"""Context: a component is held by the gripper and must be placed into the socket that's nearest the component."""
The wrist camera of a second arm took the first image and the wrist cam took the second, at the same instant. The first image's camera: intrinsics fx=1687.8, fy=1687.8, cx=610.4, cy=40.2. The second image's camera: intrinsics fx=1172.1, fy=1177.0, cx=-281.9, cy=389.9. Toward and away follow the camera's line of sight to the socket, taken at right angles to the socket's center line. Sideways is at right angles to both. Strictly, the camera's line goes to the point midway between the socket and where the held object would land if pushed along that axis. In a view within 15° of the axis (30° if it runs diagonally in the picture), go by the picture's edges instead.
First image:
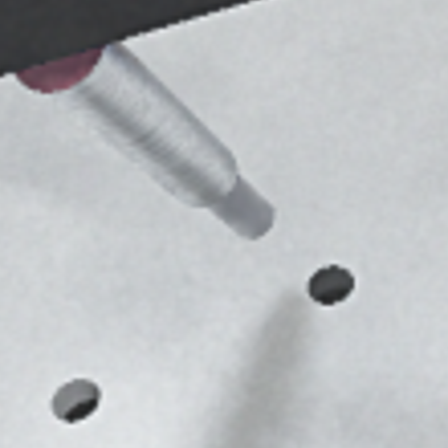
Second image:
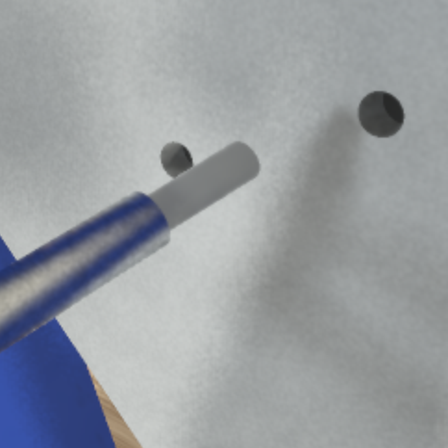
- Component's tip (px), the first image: [255, 219]
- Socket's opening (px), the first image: [330, 285]
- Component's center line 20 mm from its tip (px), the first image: [178, 152]
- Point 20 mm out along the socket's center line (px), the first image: [303, 185]
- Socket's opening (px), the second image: [380, 114]
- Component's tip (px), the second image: [245, 159]
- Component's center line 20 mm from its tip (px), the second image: [103, 246]
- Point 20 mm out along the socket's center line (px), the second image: [268, 174]
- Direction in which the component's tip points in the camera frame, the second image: [0.85, -0.52, 0.08]
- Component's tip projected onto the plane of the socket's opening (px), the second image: [332, 113]
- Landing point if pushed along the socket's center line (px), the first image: [280, 297]

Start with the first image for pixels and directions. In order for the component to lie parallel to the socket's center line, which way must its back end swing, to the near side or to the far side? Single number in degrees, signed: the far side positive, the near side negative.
10

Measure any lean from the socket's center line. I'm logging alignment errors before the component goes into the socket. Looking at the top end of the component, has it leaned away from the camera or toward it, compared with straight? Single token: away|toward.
toward

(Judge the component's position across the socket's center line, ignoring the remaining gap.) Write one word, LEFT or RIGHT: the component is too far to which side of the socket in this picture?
LEFT

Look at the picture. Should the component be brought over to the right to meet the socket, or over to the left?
right

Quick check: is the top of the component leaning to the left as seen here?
Yes.

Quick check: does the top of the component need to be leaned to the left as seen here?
No.

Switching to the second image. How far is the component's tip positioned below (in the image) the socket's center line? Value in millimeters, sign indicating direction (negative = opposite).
-2.7
